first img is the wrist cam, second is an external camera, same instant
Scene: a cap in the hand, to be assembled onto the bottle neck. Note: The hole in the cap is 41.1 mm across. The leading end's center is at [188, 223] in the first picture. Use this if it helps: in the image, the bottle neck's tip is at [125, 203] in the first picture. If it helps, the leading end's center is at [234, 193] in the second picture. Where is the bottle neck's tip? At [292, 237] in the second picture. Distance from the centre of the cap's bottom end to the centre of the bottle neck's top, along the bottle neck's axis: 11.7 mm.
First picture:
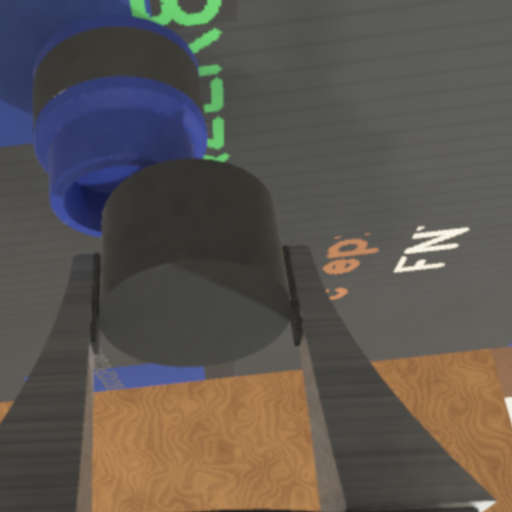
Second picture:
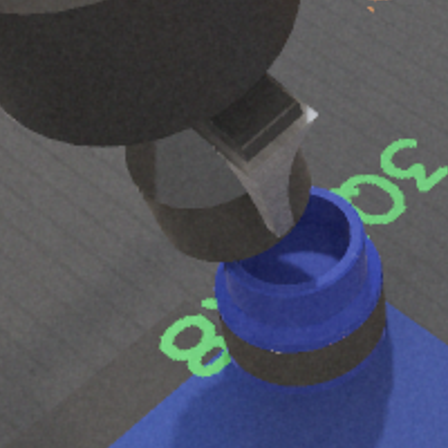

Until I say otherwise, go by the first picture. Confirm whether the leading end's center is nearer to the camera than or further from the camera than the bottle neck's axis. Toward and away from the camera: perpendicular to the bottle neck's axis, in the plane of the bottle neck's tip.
Nearer
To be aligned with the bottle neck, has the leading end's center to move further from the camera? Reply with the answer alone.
Yes
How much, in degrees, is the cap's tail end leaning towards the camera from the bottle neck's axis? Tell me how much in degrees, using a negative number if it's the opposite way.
11
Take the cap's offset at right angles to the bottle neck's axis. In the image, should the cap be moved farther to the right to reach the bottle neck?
No
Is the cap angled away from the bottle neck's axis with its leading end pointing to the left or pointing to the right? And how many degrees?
Right, 3°
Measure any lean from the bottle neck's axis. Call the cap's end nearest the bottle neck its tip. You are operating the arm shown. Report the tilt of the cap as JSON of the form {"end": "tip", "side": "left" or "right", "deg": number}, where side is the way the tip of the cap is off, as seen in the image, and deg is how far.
{"end": "tip", "side": "right", "deg": 3}
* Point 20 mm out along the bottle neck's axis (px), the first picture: [130, 269]
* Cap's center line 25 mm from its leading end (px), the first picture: [194, 304]
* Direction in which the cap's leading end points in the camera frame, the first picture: [-0.04, -0.84, 0.54]
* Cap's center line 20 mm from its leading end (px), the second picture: [215, 155]
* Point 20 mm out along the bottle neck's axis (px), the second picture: [285, 191]
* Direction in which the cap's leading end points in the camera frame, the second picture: [0.09, 0.60, 0.79]
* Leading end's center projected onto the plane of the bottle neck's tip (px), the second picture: [239, 220]
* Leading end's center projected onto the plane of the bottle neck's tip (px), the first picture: [184, 184]
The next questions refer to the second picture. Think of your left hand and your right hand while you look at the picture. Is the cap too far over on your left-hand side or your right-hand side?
It's too far over on the left-hand side.
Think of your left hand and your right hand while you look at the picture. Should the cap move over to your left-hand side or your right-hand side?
It should move over to the right-hand side.
